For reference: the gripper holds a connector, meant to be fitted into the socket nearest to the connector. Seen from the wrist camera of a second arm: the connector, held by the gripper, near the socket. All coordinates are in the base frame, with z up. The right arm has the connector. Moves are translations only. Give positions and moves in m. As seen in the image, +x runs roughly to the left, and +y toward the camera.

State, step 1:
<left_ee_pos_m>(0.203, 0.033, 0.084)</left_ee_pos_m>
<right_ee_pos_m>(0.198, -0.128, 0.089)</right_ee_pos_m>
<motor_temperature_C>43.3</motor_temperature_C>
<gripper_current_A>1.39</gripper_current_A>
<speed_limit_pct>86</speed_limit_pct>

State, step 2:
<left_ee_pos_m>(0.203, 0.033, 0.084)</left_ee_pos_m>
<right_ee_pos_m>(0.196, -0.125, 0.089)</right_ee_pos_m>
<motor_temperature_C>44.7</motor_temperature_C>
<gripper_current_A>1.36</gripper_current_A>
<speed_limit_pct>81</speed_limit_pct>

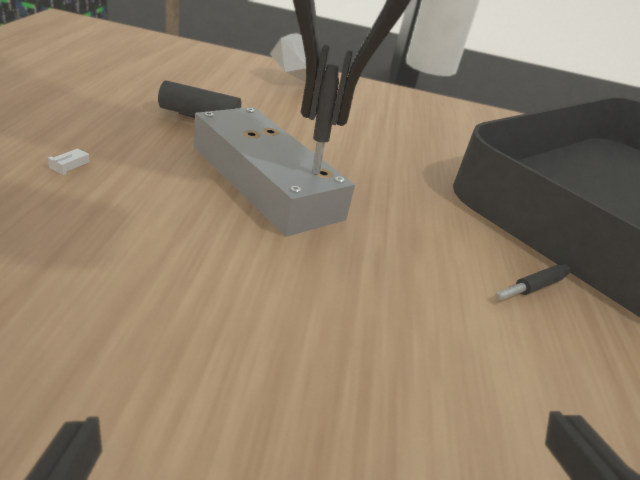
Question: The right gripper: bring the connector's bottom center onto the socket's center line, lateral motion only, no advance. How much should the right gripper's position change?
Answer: (-0.004, -0.001, 0.000)

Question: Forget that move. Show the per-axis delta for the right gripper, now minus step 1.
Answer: (-0.002, 0.003, 0.000)
